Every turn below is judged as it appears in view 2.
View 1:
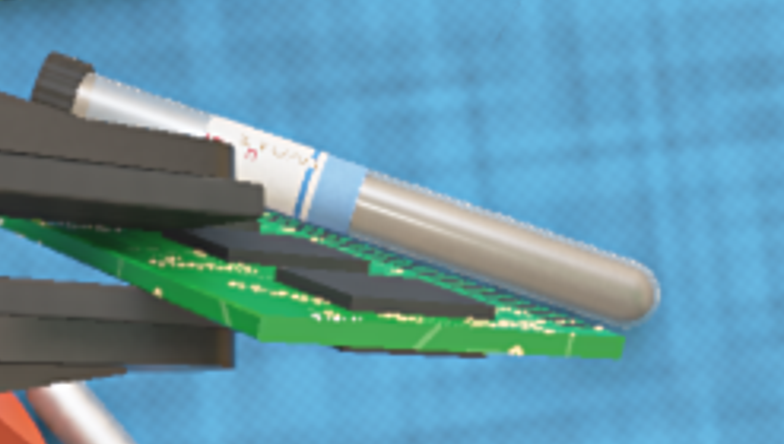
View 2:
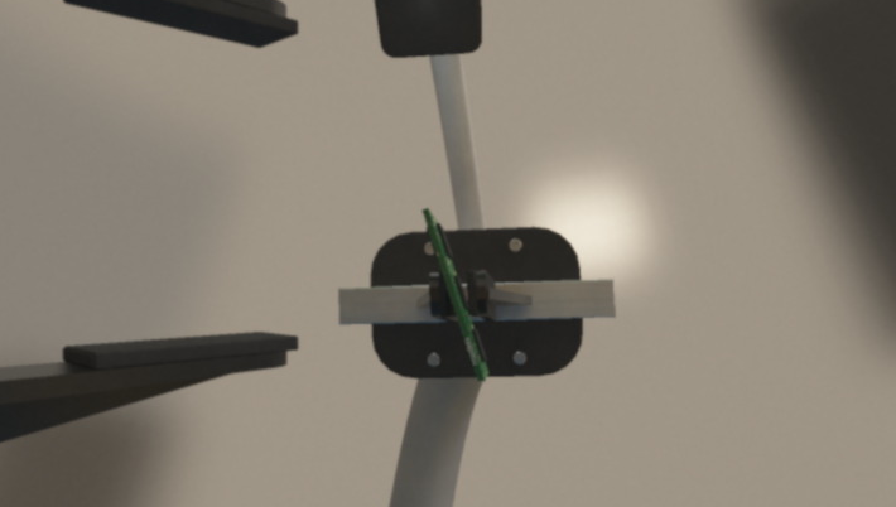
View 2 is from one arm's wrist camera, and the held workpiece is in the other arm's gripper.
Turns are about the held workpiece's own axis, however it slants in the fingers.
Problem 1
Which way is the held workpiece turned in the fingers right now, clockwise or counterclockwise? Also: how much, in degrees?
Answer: counterclockwise, 16°
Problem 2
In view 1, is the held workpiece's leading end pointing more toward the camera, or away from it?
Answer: away
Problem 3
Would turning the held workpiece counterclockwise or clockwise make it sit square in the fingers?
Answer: clockwise
